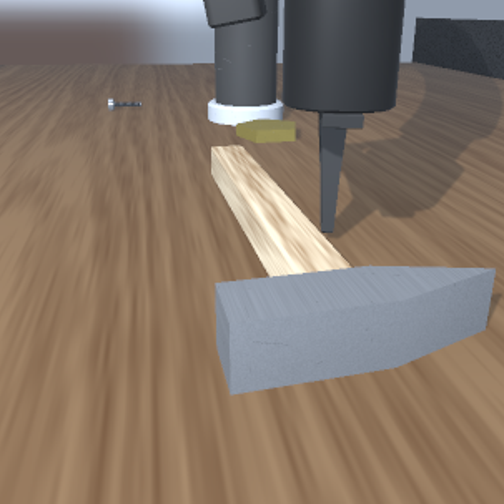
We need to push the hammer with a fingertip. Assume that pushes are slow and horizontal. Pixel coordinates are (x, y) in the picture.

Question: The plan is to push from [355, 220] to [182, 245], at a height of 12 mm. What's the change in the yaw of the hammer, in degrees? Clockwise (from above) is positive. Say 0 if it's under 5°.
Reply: -42
